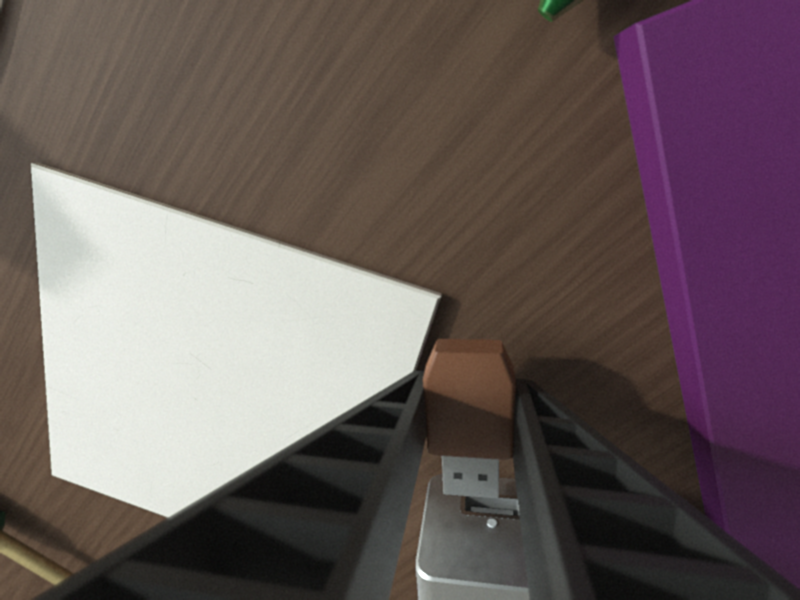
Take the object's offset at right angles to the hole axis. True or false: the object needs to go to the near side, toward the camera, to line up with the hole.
False

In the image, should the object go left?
No

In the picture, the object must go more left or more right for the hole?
More right
